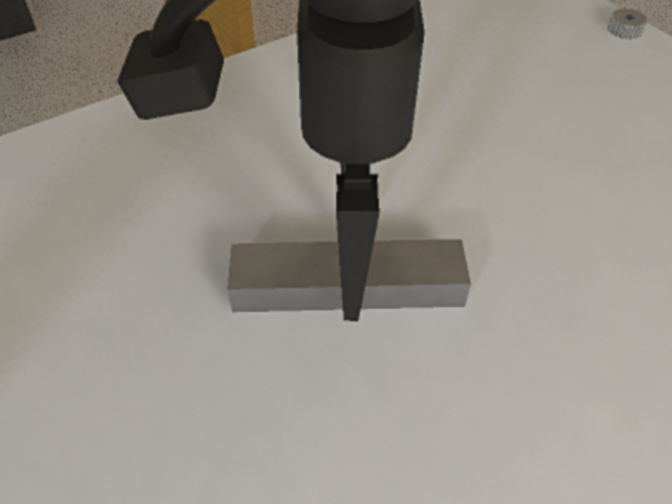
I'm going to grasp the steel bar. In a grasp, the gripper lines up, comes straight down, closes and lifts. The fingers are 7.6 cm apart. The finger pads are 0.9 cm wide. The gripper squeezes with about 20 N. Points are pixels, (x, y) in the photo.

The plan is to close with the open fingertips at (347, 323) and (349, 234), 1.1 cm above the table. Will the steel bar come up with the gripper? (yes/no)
yes
